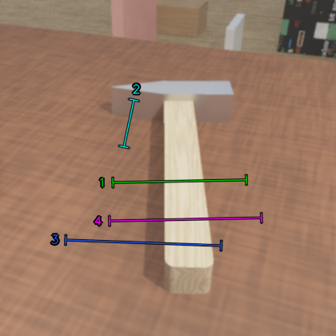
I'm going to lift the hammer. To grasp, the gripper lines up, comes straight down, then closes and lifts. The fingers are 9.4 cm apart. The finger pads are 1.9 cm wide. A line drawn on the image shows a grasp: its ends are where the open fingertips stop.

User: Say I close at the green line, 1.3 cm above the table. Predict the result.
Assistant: It swings in the fingers, since they grip too far from its center of mass.
